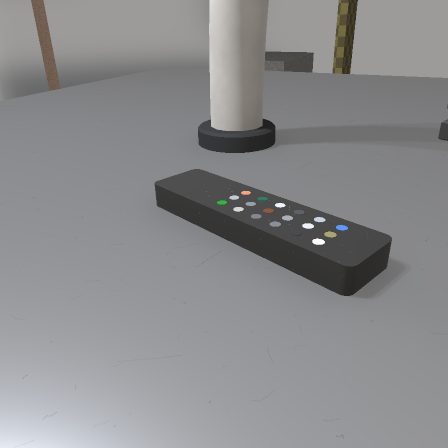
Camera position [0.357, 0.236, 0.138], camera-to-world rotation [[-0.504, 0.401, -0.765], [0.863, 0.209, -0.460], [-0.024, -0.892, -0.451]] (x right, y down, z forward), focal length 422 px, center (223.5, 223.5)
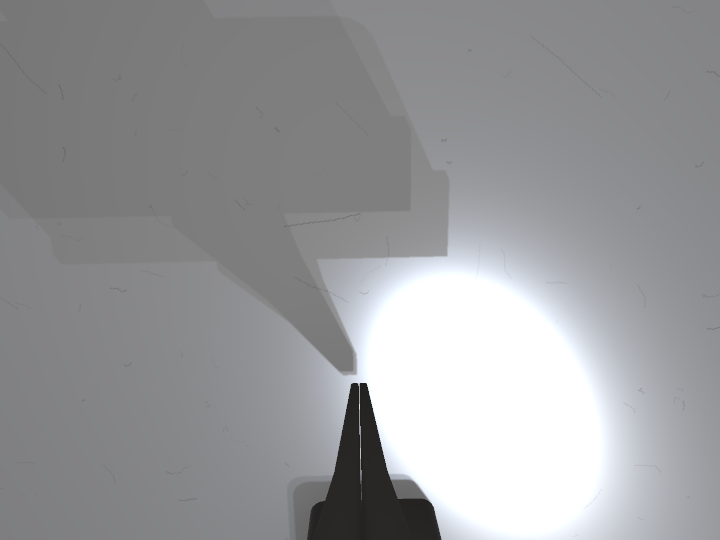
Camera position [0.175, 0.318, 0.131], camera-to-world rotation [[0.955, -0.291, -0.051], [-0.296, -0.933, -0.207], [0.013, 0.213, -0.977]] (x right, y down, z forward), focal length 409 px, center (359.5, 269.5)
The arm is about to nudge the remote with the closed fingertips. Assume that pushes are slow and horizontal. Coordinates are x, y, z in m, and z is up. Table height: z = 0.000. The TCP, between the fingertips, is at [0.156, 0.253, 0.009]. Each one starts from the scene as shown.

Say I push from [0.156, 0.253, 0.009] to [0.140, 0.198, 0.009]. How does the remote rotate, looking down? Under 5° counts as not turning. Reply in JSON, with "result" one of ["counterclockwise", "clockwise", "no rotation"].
{"result": "no rotation"}

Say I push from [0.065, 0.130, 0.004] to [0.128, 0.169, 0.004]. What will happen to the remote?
It slides, and turns clockwise by about 10° (seen from above).

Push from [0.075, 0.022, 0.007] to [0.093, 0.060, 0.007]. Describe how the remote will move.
It slides along with almost no turn.

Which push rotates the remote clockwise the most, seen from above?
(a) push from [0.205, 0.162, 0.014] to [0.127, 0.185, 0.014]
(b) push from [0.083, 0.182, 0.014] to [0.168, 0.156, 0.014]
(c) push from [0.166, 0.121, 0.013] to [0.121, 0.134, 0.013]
(b)

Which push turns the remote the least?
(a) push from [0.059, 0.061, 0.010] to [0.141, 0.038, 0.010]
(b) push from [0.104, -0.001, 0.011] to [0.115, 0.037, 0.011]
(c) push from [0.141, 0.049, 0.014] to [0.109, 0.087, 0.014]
(b)

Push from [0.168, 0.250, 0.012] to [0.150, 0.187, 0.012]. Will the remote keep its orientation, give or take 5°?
Yes

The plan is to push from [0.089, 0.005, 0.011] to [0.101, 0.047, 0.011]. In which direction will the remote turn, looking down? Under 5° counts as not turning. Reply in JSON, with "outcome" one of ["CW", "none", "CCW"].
{"outcome": "none"}

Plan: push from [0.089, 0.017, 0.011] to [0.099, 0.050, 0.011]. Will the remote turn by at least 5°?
No.
